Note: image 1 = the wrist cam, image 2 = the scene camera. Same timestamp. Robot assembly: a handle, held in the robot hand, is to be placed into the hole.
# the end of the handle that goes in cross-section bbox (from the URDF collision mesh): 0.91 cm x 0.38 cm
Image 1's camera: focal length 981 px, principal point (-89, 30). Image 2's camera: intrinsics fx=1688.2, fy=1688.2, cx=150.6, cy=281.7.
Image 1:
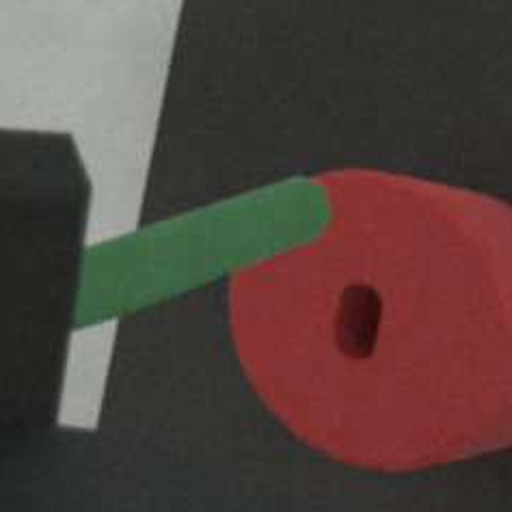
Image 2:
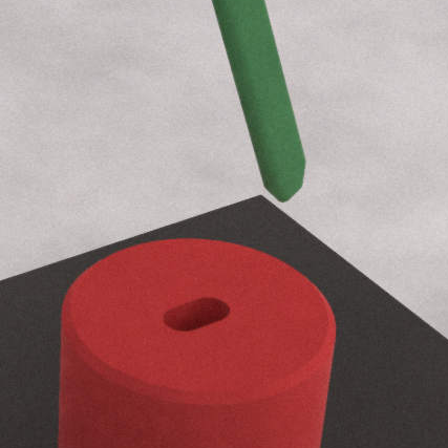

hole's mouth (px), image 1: (357, 321)
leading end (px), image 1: (321, 201)
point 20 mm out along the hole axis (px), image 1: (294, 322)
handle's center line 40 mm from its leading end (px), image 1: (129, 271)
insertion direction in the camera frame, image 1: [0.74, 0.19, 0.64]
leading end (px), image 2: (290, 191)
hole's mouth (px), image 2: (196, 314)
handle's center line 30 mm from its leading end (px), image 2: (249, 41)
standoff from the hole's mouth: 18.0 mm
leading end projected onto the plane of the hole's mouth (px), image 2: (279, 282)
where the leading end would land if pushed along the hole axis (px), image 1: (375, 210)
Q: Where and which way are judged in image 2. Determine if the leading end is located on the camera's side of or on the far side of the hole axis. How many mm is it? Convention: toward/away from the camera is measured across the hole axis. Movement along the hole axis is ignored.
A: far side, 11.5 mm
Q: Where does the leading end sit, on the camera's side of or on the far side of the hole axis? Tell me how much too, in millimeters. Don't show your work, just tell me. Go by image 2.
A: far side, 11.5 mm
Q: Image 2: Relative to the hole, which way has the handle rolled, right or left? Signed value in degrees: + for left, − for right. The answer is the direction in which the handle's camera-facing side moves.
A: -15.2
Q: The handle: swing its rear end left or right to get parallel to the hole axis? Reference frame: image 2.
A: right
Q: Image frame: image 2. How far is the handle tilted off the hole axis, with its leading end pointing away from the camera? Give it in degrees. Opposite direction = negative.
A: 7.9
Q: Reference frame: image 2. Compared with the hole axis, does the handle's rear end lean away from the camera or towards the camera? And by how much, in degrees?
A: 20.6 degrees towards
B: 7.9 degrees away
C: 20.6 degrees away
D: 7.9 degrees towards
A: D
